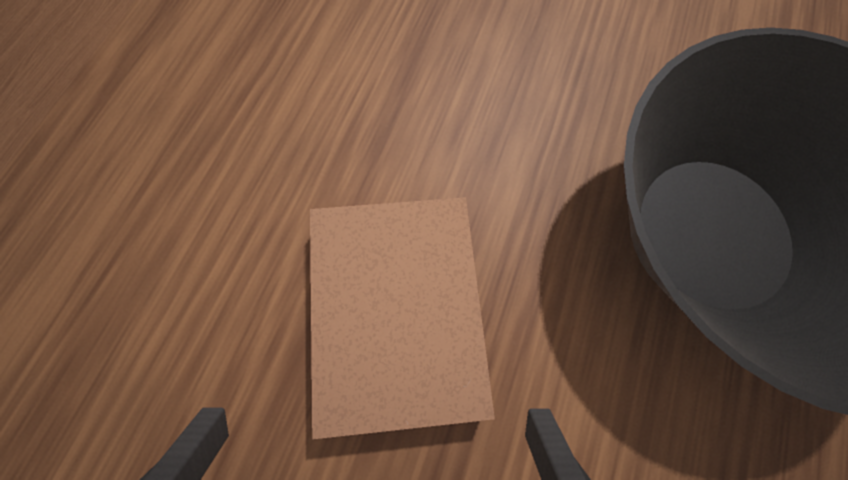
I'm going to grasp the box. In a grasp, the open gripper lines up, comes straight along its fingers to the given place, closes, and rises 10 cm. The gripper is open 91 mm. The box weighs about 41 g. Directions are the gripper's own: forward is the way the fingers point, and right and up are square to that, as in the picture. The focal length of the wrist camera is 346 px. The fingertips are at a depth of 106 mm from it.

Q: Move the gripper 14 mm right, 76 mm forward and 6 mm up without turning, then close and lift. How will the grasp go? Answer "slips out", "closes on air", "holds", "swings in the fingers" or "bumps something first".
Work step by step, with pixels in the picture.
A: Open fingertips: [331, 297] and [508, 299]
Their height above the table: 3 mm
Way in: a finger hits the box at [311, 329].
Answer: bumps something first

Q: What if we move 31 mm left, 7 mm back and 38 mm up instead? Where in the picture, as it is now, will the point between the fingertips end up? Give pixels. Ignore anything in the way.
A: [254, 320]

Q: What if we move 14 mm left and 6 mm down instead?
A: [334, 436]

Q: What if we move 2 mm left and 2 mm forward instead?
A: [371, 417]
